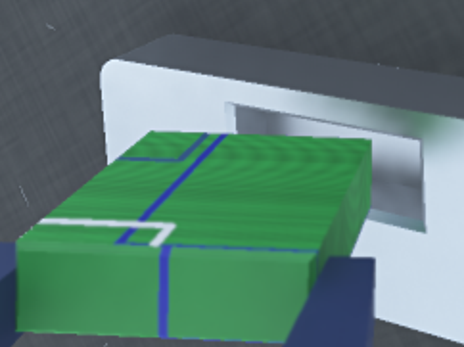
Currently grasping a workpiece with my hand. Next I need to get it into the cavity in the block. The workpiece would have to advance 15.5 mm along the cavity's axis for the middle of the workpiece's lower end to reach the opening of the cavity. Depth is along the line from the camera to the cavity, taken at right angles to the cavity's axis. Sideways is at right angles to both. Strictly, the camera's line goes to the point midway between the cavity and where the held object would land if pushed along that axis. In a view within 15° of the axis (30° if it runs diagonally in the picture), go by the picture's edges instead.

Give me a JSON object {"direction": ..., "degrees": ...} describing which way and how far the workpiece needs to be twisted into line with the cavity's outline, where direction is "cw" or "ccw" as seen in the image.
{"direction": "ccw", "degrees": 1.8}
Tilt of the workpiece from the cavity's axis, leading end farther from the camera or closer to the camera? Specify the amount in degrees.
19.8 degrees farther
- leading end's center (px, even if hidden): (261, 166)
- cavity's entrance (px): (319, 164)
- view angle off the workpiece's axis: 29.5 degrees
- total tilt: 21.7 degrees
